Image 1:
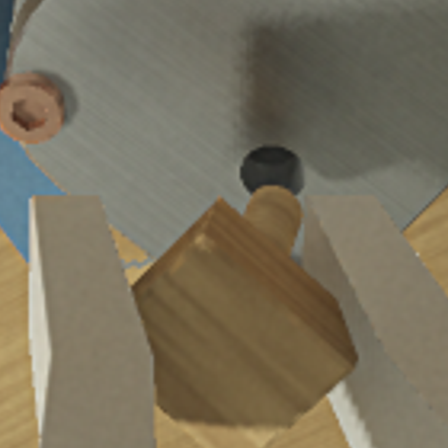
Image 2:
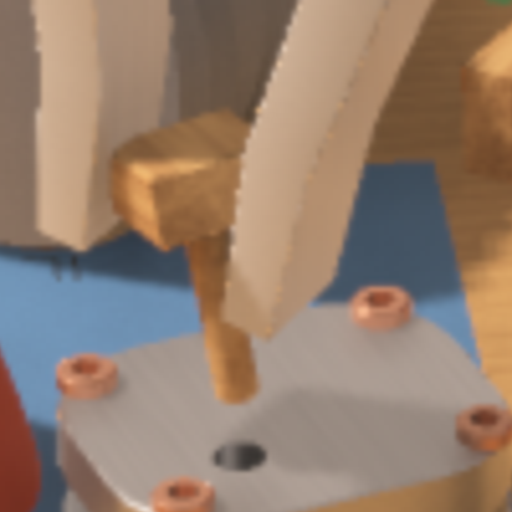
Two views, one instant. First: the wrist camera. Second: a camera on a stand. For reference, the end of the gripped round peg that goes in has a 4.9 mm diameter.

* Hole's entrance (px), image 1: [273, 174]
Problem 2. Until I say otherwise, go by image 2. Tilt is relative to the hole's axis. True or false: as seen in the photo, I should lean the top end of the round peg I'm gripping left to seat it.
False
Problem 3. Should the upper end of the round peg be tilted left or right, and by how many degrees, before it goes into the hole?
Right, 9 degrees
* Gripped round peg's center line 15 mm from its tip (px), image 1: [249, 279]
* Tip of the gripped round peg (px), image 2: [239, 397]
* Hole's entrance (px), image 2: [239, 456]
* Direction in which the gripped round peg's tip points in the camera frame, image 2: [0.16, 0.90, 0.41]
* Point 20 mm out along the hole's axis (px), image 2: [233, 296]
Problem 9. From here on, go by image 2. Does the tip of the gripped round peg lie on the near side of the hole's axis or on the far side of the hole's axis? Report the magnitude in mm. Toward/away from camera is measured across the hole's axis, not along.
0.4 mm to the far side
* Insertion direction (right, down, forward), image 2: [0.00, 0.83, 0.55]
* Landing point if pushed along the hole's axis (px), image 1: [272, 170]
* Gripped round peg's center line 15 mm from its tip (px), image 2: [213, 269]
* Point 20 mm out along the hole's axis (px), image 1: [286, 285]
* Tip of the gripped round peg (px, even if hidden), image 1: [277, 207]
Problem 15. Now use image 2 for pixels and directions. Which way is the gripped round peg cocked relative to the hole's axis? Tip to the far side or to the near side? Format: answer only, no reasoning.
Near side
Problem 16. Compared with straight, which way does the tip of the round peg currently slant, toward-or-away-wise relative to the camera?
Toward the camera
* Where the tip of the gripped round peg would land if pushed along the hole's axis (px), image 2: [241, 454]
